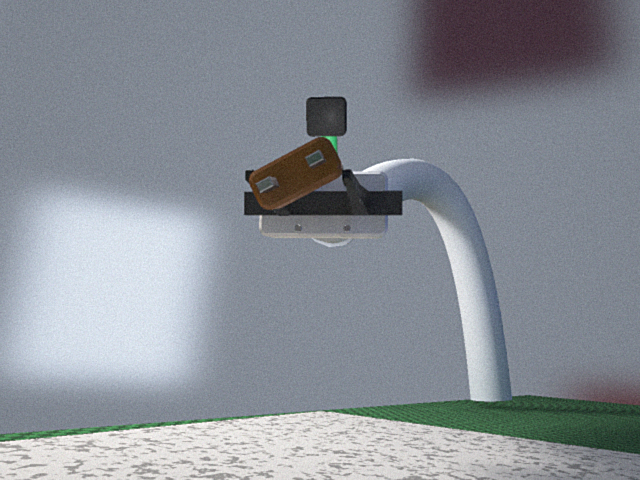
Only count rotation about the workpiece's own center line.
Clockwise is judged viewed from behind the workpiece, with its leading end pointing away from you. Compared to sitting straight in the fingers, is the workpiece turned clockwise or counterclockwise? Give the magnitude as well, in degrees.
27° clockwise
